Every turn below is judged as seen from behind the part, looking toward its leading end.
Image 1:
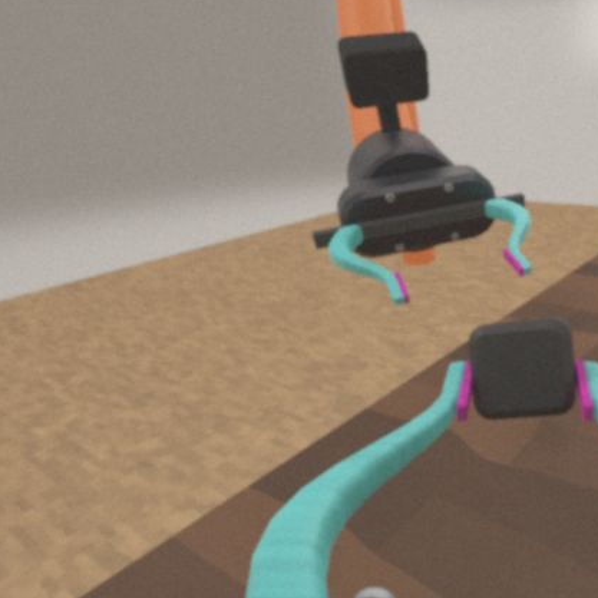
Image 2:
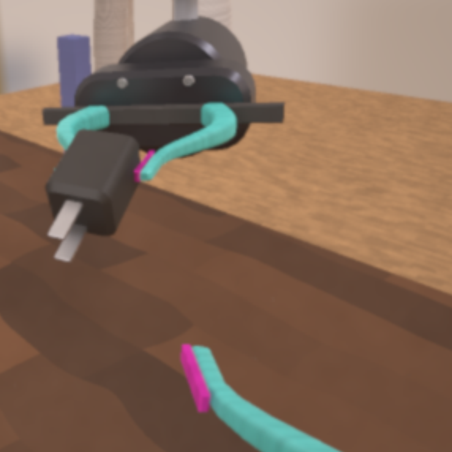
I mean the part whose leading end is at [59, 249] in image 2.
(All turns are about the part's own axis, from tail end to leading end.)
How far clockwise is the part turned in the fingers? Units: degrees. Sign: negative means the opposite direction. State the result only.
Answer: -5
